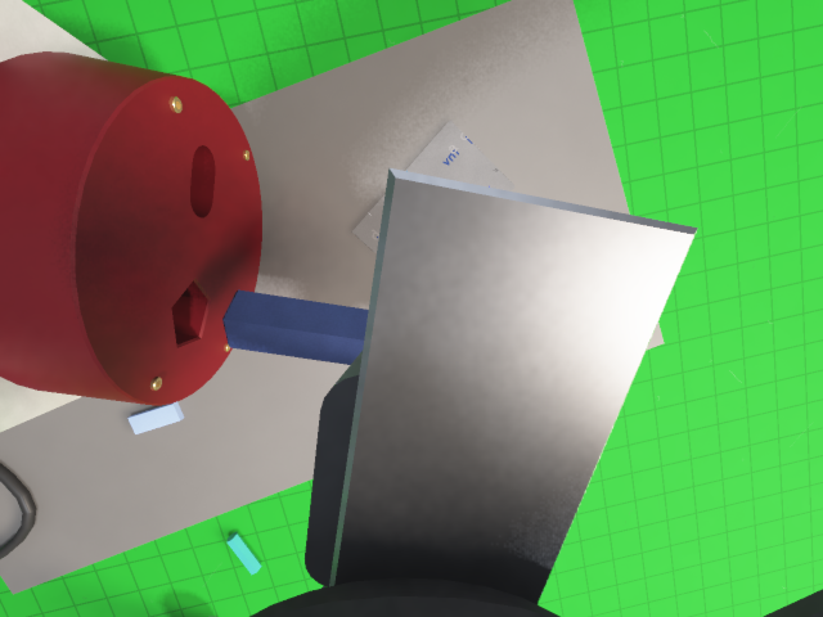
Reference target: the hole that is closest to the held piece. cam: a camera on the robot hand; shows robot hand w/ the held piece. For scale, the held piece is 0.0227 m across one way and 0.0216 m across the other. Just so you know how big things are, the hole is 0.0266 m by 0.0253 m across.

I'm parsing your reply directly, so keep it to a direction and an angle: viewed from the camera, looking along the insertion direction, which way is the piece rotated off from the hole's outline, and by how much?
counterclockwise 11°
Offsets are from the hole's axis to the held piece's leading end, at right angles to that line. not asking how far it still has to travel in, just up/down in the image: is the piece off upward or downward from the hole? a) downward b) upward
b
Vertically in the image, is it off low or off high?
High
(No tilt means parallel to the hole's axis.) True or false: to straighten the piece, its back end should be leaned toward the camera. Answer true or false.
false
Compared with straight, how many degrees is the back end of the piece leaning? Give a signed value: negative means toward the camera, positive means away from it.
-2°
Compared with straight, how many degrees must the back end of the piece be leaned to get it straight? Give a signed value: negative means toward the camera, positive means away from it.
+2°
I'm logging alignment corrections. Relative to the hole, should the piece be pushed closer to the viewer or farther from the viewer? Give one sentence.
It should be pushed farther from the viewer.
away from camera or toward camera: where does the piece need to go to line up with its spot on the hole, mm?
away from camera, 5.6 mm
